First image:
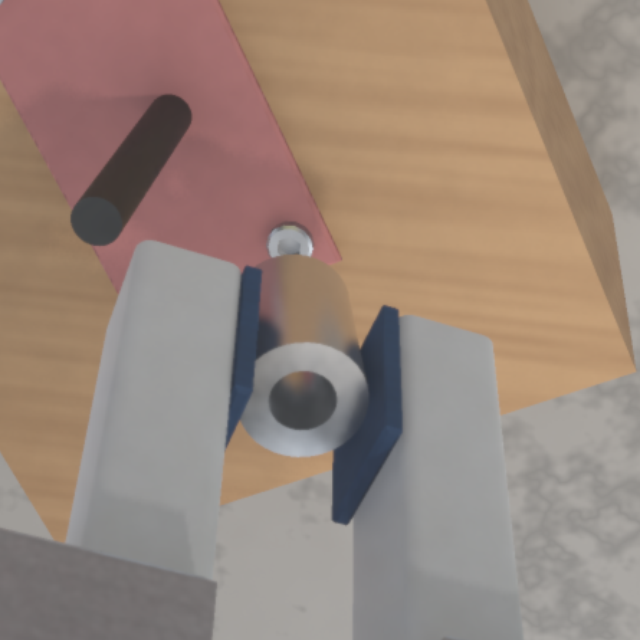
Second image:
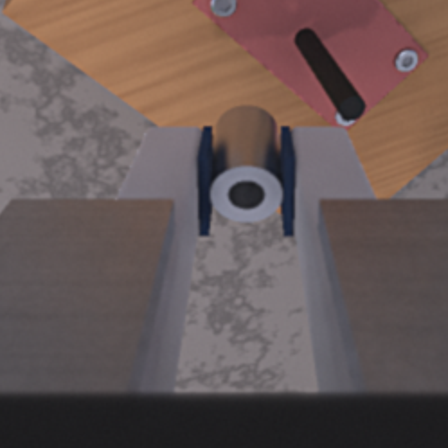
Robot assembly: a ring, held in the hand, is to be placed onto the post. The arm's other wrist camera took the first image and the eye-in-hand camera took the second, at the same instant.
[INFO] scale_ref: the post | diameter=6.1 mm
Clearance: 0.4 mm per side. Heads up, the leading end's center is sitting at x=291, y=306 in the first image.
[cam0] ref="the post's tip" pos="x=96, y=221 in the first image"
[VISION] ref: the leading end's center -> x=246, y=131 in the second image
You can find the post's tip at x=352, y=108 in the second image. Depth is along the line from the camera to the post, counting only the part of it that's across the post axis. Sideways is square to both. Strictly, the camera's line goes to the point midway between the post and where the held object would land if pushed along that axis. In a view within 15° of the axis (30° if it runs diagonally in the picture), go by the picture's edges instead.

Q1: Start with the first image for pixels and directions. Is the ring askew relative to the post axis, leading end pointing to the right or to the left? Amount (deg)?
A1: left, 11 degrees
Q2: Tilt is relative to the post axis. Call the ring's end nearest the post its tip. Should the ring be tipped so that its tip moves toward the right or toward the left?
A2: Its tip should move toward the right.
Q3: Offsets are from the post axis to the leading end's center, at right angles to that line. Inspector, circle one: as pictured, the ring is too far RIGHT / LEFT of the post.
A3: Right
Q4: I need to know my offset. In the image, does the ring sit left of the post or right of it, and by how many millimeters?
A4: Right of it, 24.1 mm
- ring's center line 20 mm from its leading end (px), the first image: x=302, y=395
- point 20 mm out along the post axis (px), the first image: x=44, y=295
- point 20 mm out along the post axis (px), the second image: x=385, y=158
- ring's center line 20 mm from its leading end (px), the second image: x=246, y=191
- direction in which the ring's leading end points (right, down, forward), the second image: [0.00, -0.59, 0.81]
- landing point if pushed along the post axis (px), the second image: x=243, y=122
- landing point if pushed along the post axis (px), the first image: x=296, y=292
